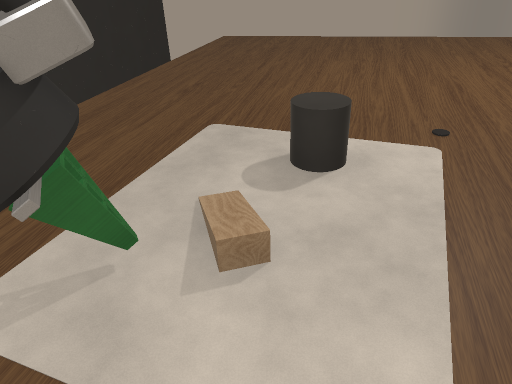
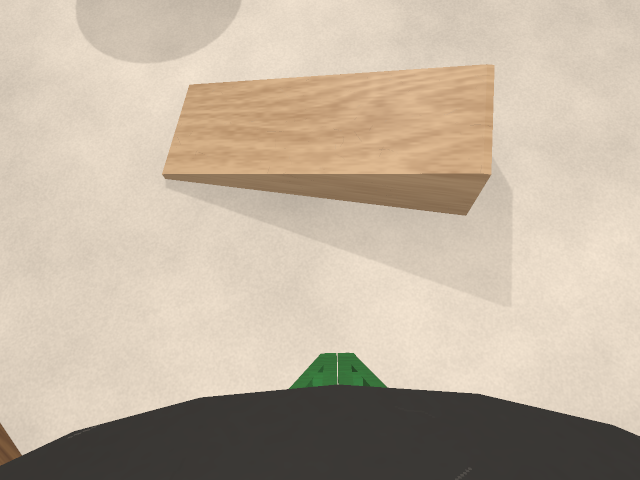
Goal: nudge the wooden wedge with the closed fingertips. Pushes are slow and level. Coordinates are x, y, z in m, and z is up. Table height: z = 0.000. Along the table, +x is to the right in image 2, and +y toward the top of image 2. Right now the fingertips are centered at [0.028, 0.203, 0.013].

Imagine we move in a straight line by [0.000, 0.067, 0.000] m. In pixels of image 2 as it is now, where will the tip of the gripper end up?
[332, 130]

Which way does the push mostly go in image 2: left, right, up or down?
up

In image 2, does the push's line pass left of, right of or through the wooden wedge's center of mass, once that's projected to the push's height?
Left of it

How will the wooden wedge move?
It slides, and turns clockwise by about 15° (seen from above).

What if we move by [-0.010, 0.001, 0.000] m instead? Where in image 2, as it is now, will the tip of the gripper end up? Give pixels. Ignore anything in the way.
[296, 367]

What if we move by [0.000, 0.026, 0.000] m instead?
[336, 267]
